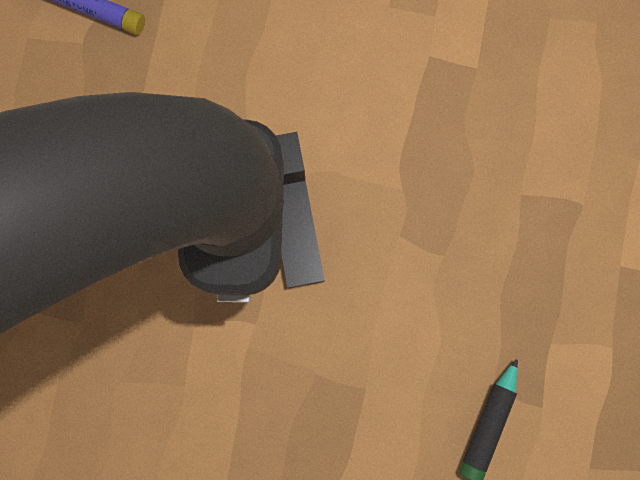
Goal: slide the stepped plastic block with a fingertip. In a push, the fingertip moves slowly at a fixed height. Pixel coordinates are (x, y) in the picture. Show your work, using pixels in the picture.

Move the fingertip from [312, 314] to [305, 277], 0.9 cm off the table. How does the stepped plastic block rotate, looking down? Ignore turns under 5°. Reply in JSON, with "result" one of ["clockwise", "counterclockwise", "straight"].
Center of mass: [289, 194]
The line of the push goes through the center of mass.
That leaves almost no lever to turn it.
Answer: {"result": "straight"}
